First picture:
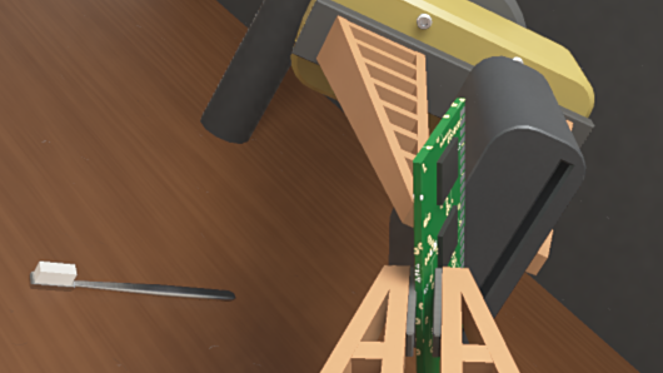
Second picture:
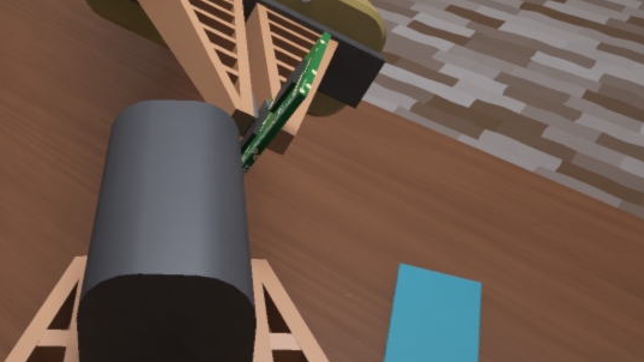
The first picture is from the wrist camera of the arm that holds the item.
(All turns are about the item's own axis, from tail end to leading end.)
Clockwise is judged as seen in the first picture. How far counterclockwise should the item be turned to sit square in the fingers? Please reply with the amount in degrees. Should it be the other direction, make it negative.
-3

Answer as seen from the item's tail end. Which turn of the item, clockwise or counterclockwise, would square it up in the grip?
clockwise

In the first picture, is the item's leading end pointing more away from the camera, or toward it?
away
